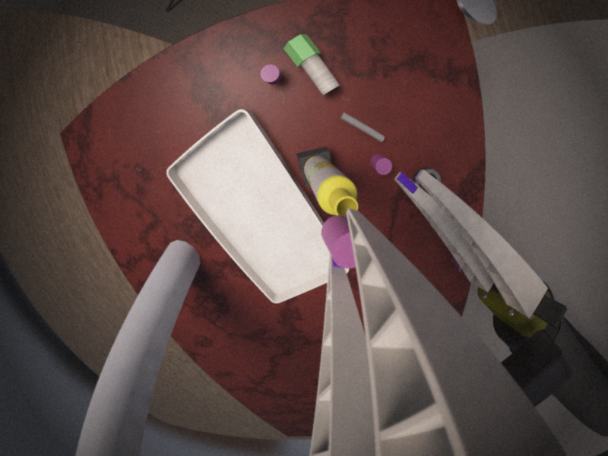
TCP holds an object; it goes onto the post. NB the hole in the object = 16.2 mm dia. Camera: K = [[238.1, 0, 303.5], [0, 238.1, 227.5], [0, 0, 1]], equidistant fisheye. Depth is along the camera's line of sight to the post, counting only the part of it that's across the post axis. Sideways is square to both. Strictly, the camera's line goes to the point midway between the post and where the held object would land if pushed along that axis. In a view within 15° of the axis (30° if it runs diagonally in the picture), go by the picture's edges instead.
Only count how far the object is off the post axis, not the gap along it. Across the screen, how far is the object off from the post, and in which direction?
11 mm to the left
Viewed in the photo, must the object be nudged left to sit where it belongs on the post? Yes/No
No
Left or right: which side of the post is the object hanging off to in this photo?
left
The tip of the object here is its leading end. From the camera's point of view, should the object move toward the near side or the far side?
Toward the near side.
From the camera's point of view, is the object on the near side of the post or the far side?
The far side.
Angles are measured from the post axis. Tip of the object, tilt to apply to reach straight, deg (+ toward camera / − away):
4°
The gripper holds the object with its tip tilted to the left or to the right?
The tip is tilted to the left.
